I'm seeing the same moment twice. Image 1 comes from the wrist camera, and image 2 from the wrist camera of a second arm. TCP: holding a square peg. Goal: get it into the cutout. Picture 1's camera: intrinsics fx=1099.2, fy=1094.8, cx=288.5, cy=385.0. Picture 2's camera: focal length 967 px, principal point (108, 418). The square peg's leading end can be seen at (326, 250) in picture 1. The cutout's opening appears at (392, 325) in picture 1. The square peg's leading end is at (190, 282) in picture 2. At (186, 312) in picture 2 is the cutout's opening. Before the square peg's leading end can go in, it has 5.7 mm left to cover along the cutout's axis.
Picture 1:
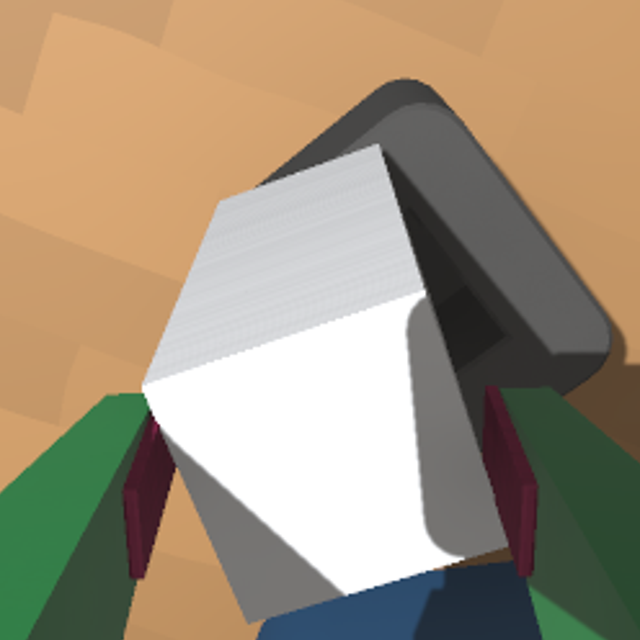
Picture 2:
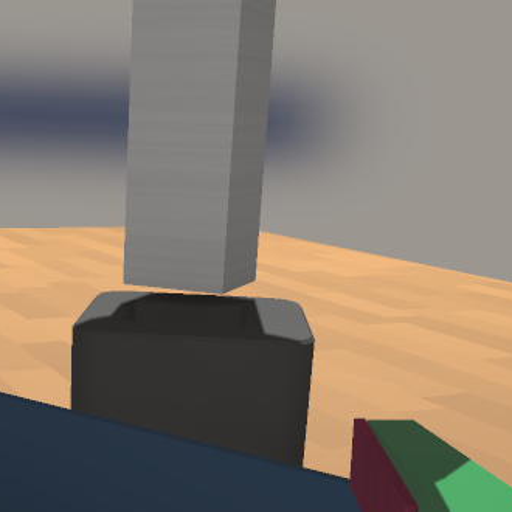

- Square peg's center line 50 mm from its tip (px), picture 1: (327, 326)
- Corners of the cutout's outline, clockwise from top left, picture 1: (277, 313), (408, 212), (507, 337), (377, 430)
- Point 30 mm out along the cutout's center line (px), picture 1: (402, 375)
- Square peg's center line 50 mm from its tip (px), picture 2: (199, 123)
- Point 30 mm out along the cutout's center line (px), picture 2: (191, 212)
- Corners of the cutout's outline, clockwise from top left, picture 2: (135, 299), (242, 305), (244, 326), (124, 319)
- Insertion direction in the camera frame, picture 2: [-0.03, 0.96, 0.29]
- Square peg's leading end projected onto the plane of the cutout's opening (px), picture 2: (189, 299)
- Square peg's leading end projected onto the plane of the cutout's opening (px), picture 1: (326, 243)
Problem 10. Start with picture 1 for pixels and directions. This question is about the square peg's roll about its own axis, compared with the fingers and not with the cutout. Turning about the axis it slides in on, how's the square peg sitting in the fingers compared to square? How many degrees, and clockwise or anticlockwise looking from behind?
19 degrees anticlockwise
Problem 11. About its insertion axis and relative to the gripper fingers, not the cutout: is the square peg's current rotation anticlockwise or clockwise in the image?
anticlockwise
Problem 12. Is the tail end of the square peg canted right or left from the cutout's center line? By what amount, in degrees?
0 degrees
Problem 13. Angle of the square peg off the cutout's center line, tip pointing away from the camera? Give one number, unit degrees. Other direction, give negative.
0
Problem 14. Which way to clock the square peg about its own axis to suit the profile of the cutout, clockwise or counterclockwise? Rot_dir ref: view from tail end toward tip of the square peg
Counterclockwise
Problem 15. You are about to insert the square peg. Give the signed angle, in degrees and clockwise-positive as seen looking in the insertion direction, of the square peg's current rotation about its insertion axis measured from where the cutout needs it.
+19°
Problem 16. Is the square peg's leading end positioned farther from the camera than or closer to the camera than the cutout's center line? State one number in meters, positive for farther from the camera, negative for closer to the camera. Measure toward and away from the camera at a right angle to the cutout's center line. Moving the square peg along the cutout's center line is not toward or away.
-0.0197
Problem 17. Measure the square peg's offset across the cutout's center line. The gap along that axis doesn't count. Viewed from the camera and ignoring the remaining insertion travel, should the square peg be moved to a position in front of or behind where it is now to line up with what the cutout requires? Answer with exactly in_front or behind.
behind
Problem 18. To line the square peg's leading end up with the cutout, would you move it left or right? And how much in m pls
Right, 0.0118 m
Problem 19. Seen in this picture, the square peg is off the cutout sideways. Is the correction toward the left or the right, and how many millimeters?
Toward the right, 11.8 mm
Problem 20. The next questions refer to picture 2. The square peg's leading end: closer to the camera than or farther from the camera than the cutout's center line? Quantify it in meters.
Farther, 0.0229 m
